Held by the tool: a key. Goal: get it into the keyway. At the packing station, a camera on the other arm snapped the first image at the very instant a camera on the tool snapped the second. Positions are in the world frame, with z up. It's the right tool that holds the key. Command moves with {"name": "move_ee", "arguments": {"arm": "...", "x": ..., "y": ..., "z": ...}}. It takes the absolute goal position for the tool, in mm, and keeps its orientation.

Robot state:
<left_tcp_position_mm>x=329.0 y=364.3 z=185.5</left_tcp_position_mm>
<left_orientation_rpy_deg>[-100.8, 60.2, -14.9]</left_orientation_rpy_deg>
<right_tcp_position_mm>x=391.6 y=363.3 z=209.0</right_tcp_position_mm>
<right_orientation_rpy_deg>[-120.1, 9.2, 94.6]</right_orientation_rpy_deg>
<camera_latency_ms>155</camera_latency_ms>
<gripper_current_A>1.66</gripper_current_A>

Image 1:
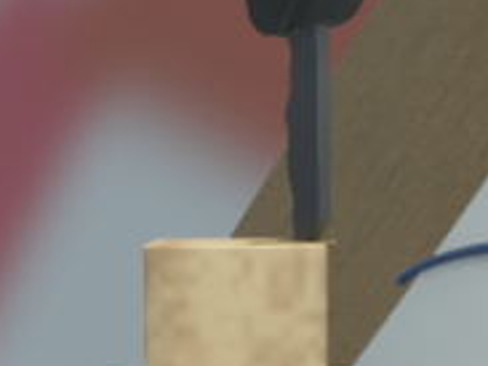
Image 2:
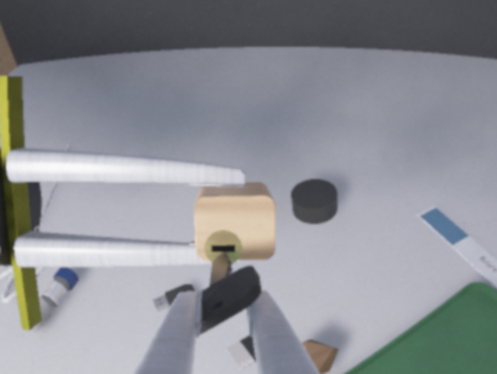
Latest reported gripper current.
1.66 A
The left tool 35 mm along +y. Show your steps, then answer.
Now at x=329.0 y=364.3 z=185.5
Move by x=0.0 y=35.0 z=0.0
x: 329.0 + 0.0 = 329.0
y: 364.3 + 35.0 = 399.3
z: 185.5 + 0.0 = 185.5
Final answer: {"name": "move_ee", "arguments": {"arm": "left", "x": 329.0, "y": 399.3, "z": 185.5}}
